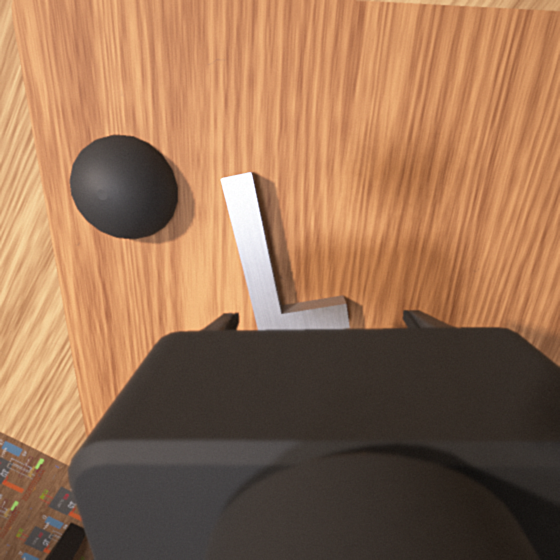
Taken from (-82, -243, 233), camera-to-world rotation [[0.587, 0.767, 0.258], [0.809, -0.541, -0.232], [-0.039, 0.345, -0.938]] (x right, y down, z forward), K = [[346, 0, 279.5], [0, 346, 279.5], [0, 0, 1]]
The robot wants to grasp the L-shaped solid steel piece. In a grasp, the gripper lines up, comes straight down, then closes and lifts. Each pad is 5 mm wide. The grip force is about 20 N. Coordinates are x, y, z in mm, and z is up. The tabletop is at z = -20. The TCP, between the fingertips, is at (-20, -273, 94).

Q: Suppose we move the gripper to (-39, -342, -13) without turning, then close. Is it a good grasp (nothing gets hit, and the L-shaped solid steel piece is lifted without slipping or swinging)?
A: No
